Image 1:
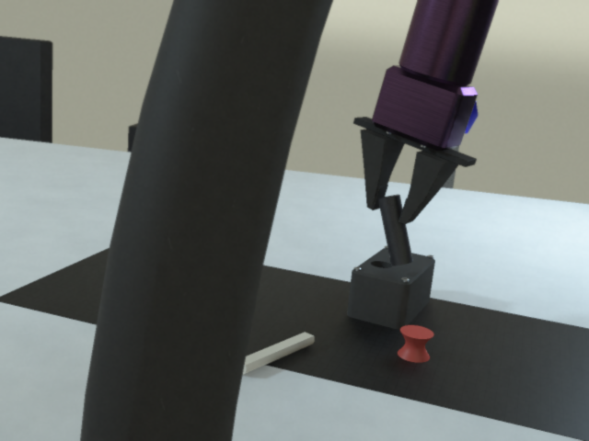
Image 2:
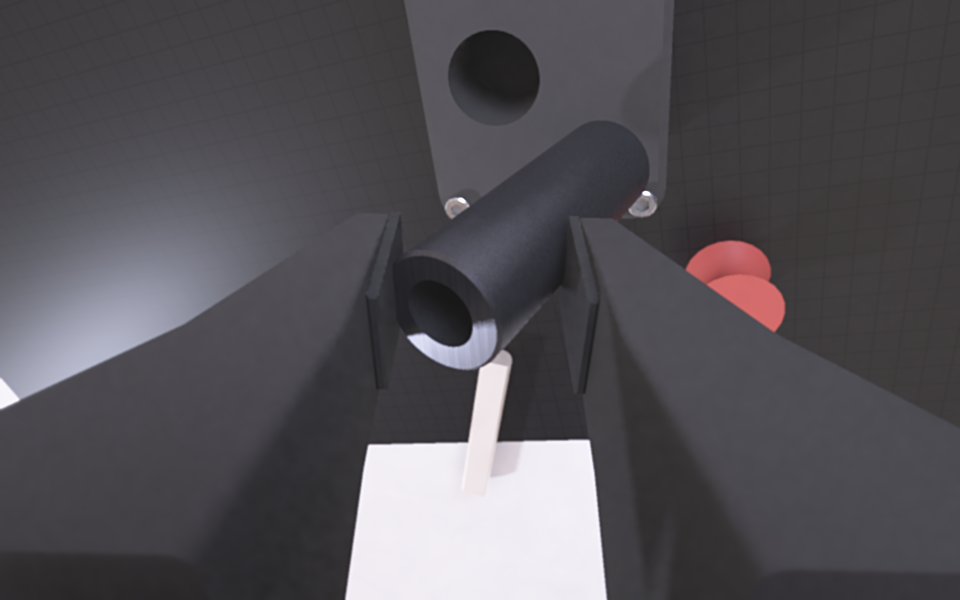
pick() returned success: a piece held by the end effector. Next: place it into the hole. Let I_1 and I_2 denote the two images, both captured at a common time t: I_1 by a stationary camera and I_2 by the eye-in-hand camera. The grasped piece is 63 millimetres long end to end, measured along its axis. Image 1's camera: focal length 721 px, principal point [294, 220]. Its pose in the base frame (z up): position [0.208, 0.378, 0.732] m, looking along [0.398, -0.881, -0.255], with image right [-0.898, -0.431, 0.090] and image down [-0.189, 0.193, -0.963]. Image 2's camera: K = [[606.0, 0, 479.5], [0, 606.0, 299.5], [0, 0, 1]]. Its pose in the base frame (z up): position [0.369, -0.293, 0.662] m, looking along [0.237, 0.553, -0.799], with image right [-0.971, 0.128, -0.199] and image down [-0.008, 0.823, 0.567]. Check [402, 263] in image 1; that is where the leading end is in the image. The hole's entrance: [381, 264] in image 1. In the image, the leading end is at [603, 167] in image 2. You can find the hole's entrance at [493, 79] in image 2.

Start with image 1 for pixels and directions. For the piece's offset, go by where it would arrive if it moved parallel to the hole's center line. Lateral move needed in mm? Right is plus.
-19 mm
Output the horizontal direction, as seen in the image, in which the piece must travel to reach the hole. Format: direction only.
left
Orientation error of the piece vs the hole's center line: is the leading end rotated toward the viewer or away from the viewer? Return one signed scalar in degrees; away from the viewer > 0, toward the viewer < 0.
-8
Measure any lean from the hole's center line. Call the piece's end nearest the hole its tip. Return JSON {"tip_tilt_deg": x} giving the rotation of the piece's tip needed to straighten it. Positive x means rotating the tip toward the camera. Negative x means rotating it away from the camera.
{"tip_tilt_deg": -8}
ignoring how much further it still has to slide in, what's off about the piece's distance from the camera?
it's too close
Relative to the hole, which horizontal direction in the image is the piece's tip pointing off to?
Right
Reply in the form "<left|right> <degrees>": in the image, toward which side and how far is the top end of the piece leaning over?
left 18
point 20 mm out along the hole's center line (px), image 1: [383, 244]
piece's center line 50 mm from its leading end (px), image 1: [391, 209]
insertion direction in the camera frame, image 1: [-0.09, 0.96, 0.25]
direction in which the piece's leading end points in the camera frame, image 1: [0.20, 0.98, 0.07]
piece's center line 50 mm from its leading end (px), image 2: [484, 274]
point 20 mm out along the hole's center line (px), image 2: [475, 107]
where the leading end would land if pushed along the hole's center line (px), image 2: [605, 148]
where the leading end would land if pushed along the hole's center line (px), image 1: [400, 274]
